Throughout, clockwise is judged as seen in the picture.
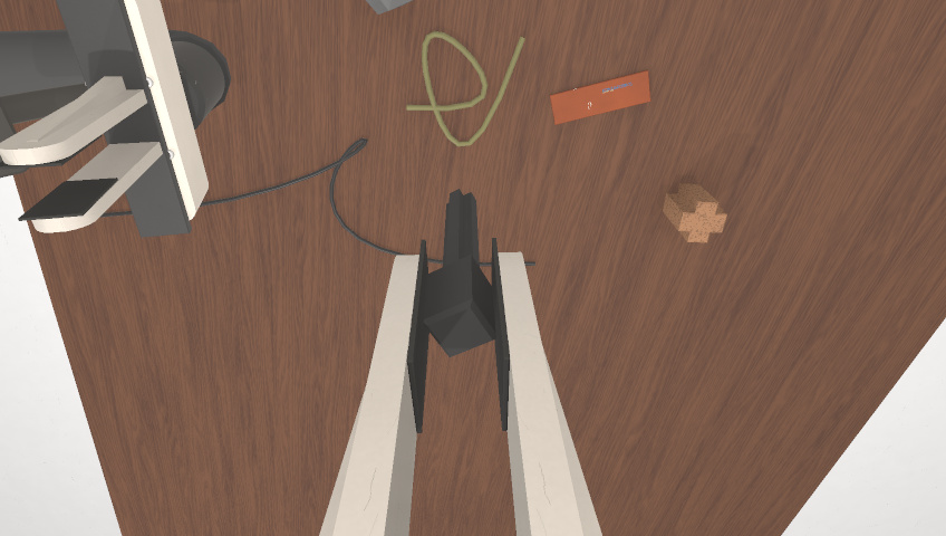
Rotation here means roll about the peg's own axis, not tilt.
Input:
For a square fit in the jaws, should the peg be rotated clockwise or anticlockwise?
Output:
clockwise
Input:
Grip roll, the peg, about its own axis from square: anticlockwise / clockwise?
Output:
anticlockwise
